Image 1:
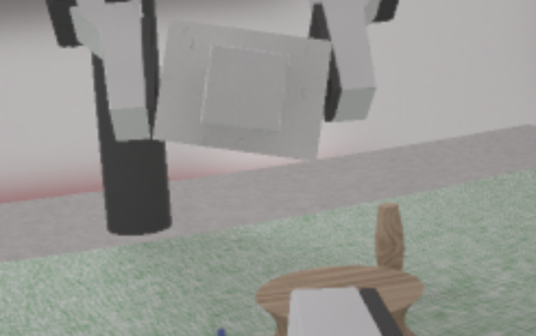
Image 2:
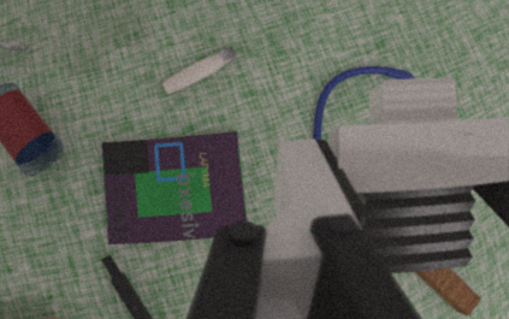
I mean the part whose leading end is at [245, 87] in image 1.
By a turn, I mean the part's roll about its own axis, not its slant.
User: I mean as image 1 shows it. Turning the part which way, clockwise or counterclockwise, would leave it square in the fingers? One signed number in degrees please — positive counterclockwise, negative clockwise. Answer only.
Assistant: 13
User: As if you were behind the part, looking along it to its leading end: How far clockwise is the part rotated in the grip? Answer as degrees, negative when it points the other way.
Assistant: -13
